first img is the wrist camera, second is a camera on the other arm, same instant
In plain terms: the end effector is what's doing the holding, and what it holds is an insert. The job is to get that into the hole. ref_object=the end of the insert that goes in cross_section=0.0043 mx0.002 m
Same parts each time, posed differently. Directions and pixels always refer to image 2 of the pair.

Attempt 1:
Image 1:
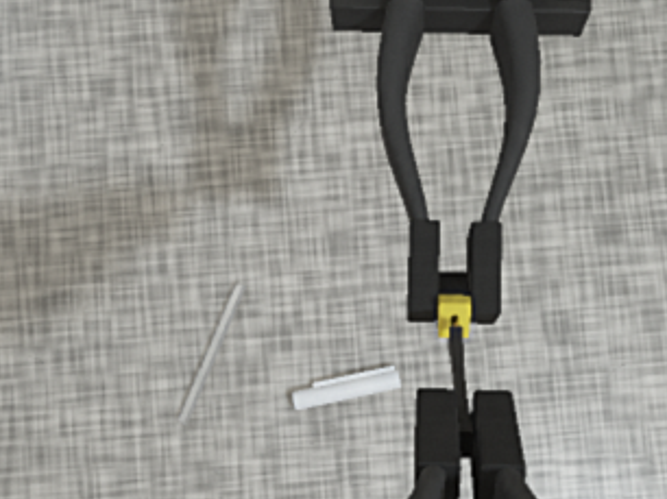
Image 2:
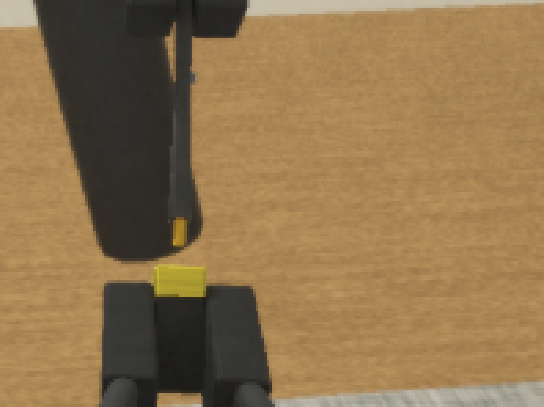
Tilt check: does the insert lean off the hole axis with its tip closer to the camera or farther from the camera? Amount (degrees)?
0°
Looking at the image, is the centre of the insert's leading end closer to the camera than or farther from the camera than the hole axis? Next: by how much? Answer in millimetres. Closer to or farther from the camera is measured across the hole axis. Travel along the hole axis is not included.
0.0 mm
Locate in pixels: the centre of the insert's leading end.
(179, 245)
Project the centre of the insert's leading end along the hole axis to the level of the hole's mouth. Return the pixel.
(178, 269)
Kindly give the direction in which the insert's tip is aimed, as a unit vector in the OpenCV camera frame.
[-0.04, 0.99, -0.15]
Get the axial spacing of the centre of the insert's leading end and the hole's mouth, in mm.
4.8 mm

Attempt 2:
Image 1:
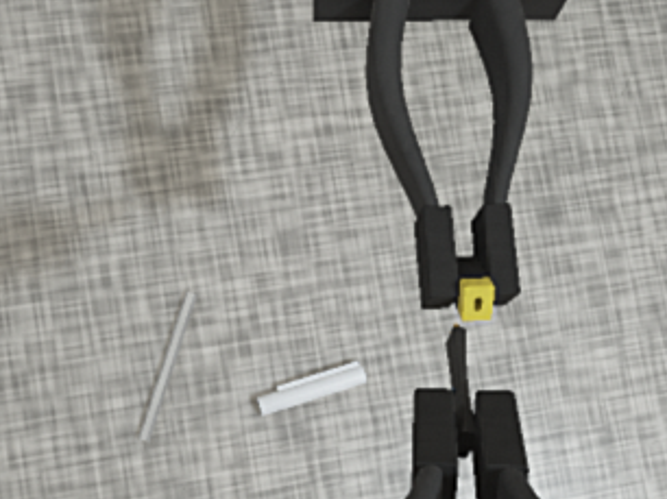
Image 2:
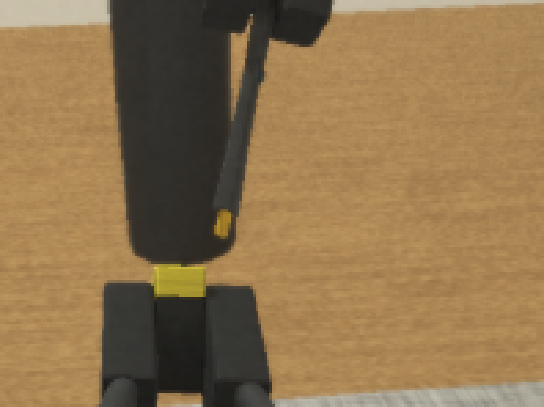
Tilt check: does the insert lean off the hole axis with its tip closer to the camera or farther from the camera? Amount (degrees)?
closer, 1°
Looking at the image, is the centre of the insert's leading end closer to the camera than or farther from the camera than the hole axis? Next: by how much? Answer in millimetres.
farther, 4.8 mm
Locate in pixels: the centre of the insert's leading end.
(221, 235)
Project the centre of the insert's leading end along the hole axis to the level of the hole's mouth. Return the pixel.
(220, 273)
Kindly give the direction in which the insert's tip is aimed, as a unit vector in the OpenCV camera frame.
[-0.21, 0.97, -0.15]
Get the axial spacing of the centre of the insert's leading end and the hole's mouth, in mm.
7.6 mm

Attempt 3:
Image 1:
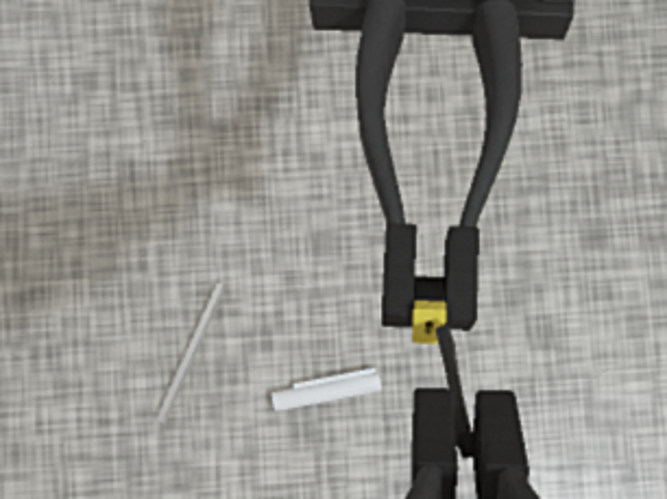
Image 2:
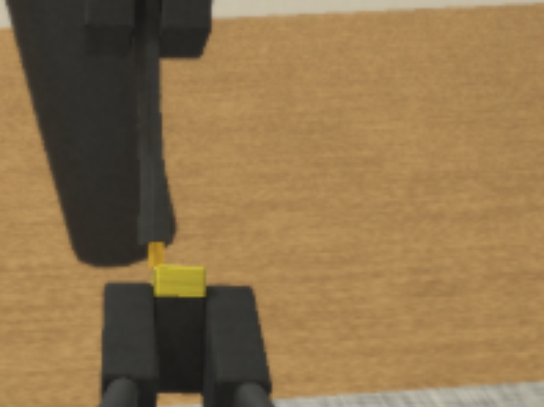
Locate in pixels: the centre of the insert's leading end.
(156, 267)
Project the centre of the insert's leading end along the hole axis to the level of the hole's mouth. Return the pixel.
(156, 268)
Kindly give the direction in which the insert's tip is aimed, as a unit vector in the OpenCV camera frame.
[0.03, 0.99, -0.15]
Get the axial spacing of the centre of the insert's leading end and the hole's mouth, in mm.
0.2 mm

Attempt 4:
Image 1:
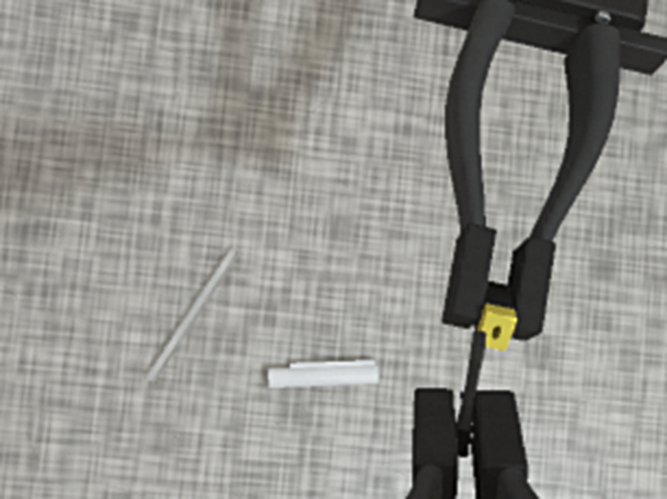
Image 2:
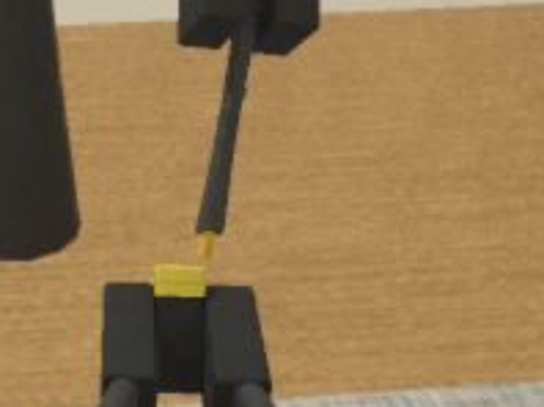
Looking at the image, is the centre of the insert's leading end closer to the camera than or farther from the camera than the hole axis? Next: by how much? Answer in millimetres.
farther, 1.0 mm
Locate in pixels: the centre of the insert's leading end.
(204, 256)
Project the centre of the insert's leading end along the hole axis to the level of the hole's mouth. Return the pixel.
(204, 270)
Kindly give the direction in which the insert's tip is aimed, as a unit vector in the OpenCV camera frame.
[-0.19, 0.97, -0.14]
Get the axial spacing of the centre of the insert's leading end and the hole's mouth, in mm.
2.9 mm

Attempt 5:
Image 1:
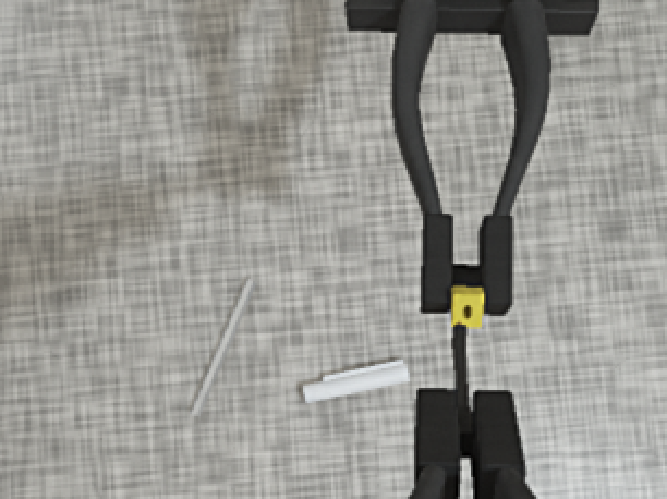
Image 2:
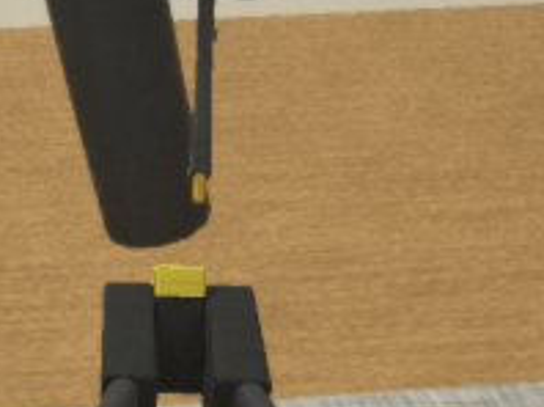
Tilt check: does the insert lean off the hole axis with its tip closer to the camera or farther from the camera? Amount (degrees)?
closer, 1°
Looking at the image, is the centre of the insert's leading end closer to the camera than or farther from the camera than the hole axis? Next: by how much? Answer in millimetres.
closer, 1.7 mm
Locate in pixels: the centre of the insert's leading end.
(198, 200)
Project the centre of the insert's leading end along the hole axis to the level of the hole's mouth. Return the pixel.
(197, 268)
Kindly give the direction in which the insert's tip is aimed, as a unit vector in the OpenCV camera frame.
[-0.06, 0.98, -0.17]
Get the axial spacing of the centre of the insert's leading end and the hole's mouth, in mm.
13.5 mm

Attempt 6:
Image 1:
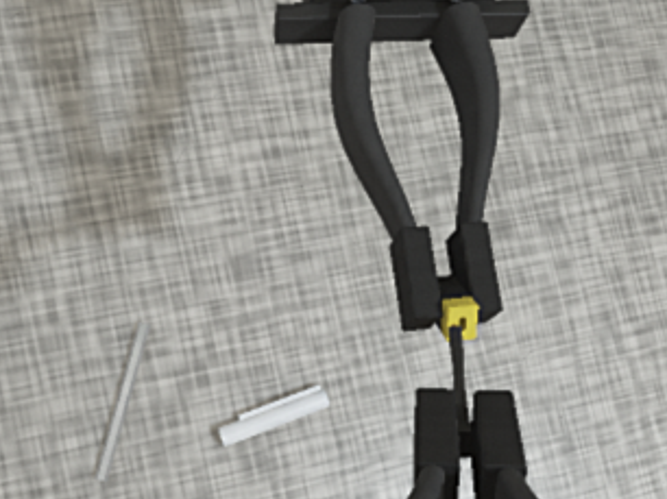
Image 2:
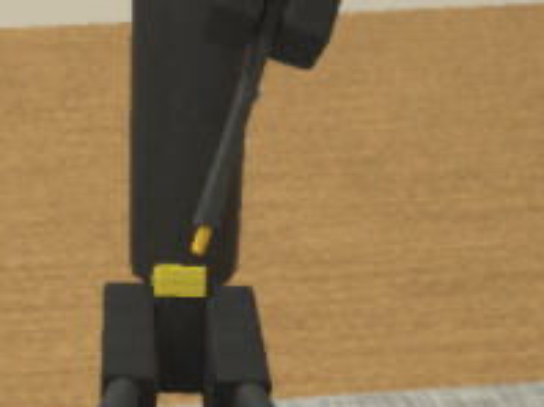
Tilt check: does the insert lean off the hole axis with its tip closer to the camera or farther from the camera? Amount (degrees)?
closer, 3°
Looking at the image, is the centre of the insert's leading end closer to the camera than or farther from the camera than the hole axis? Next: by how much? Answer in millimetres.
closer, 0.1 mm
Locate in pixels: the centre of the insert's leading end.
(197, 251)
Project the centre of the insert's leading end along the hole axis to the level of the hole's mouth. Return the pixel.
(197, 269)
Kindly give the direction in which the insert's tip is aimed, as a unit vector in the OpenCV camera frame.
[-0.31, 0.94, -0.16]
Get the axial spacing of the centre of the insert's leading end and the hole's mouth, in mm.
3.6 mm
